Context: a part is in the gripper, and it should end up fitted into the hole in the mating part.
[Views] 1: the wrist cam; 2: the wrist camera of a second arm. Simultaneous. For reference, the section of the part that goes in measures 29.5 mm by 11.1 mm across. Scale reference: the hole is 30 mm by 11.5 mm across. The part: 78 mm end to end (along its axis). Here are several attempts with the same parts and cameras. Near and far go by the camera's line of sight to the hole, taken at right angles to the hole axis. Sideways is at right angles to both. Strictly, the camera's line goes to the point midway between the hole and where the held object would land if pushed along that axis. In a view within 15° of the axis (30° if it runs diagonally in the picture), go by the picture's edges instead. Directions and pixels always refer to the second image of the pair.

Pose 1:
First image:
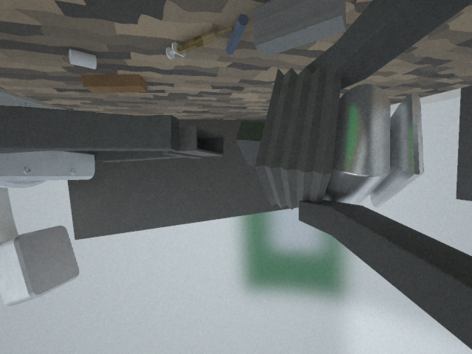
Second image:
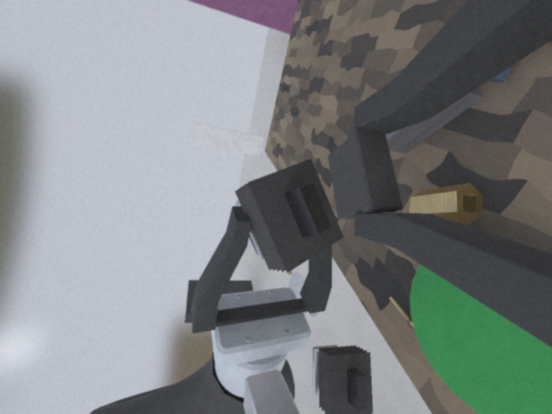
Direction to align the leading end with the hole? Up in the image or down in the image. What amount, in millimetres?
1.9 mm up
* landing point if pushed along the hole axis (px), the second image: (340, 194)

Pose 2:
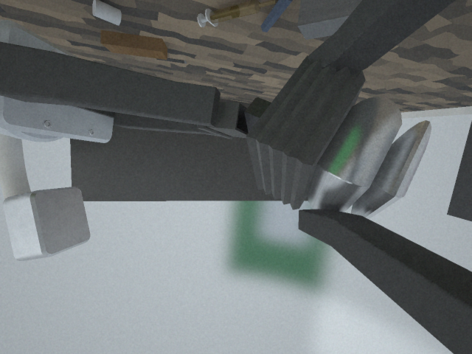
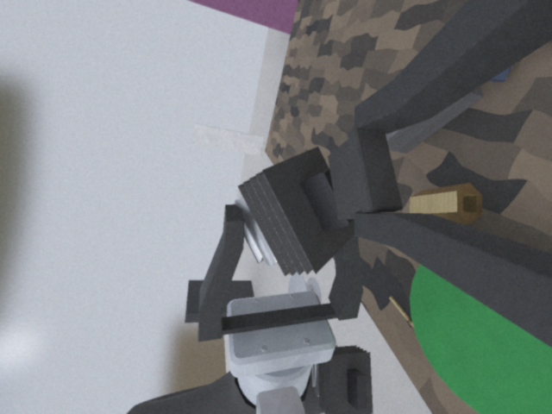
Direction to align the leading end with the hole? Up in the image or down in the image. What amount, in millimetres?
2.5 mm up
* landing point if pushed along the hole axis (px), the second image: (345, 192)

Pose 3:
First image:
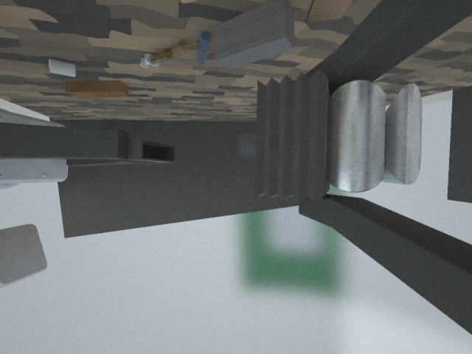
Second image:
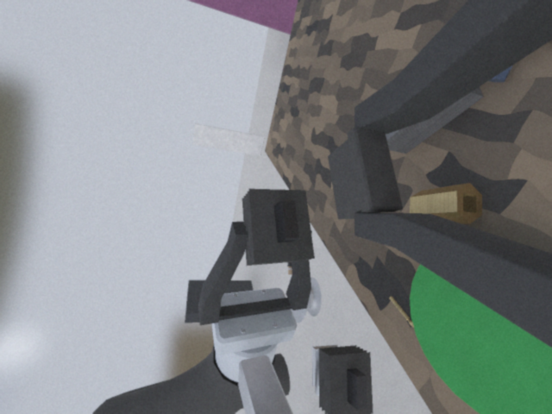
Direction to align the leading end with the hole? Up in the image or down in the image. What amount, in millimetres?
0.0 mm
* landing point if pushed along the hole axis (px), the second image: (344, 187)

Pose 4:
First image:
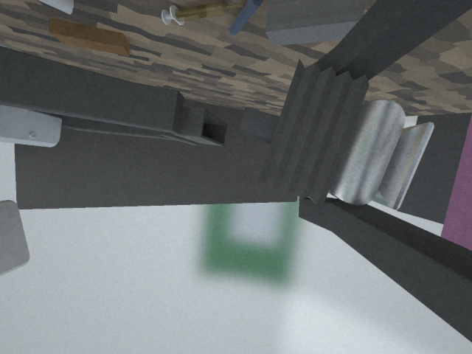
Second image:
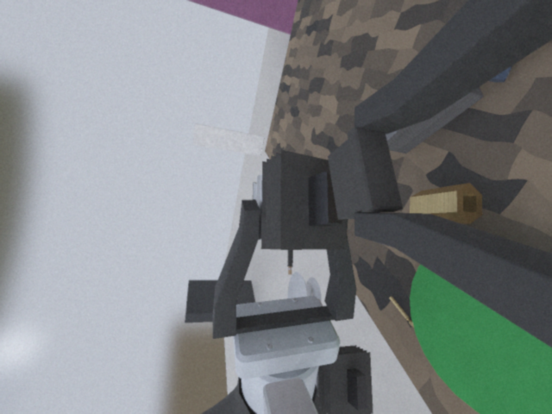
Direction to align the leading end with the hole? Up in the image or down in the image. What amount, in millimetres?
2.3 mm up
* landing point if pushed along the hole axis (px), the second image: (353, 187)

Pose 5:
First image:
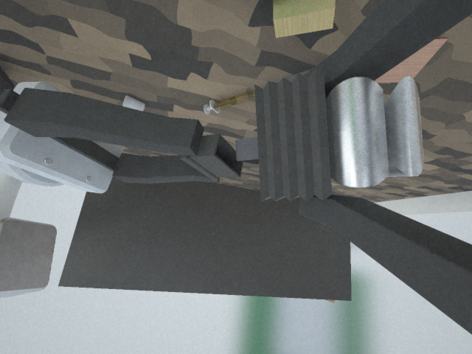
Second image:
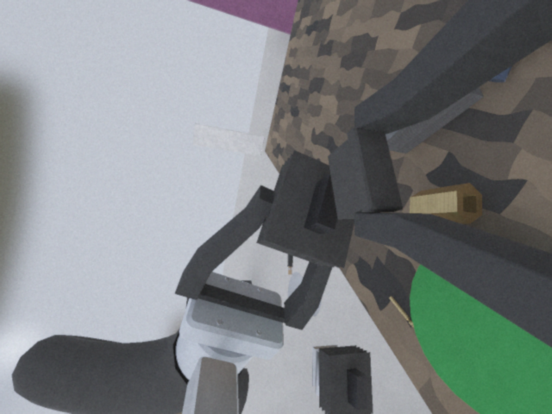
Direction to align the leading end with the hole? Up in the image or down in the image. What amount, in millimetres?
3.2 mm up
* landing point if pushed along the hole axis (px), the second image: (345, 194)

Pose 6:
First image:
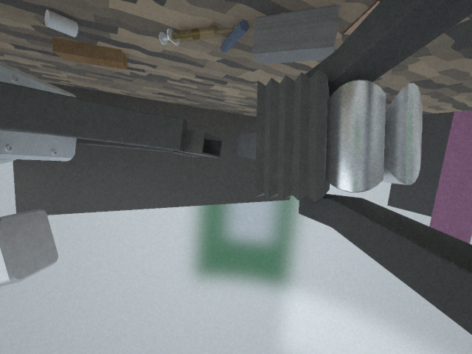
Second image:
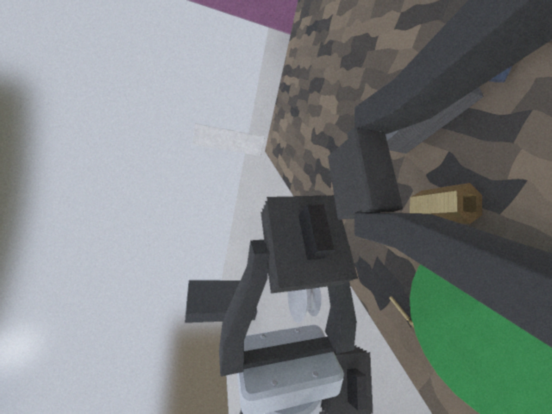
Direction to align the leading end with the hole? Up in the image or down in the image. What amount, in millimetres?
13.1 mm up
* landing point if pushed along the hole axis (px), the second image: (348, 215)
